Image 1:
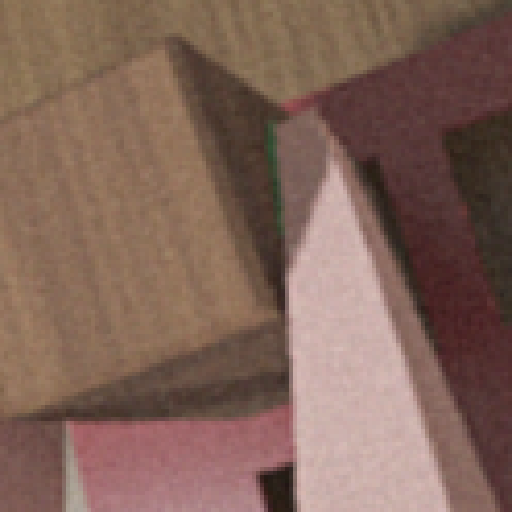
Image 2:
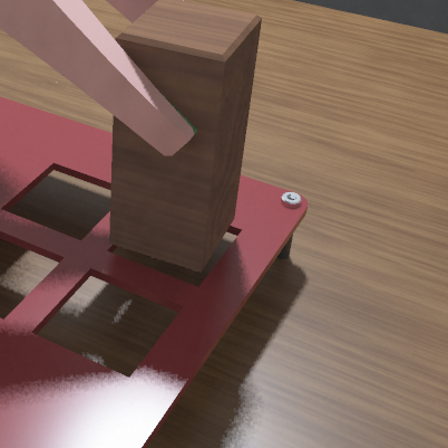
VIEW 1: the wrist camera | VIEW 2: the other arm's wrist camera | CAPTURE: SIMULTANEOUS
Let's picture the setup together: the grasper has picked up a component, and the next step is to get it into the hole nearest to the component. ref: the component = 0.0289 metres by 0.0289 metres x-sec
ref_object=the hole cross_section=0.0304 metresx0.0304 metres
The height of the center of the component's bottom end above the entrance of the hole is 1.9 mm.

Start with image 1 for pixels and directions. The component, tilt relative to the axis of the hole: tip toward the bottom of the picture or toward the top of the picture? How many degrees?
Up, 1°
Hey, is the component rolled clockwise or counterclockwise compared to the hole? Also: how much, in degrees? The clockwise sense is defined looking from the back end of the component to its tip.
Counterclockwise, 5°
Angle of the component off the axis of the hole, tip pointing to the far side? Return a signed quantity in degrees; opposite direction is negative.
-1
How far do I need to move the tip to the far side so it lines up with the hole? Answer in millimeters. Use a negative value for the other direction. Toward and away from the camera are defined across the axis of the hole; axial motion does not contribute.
0.6
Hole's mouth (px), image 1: [309, 285]
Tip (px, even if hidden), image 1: [306, 291]
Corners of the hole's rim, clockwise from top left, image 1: [188, 221], [377, 155], [440, 350], [237, 412]
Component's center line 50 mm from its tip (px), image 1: [161, 251]
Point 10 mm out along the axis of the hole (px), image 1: [289, 278]
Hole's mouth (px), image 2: [175, 240]
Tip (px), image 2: [172, 233]
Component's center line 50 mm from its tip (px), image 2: [185, 85]
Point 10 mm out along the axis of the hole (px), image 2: [177, 214]
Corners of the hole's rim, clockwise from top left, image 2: [155, 198], [242, 229], [198, 287], [106, 250]
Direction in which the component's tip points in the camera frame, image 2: [-0.01, 0.81, 0.59]
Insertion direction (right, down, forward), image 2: [0.01, 0.79, 0.61]
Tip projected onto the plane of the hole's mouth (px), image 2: [172, 238]
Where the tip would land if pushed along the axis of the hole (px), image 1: [310, 292]
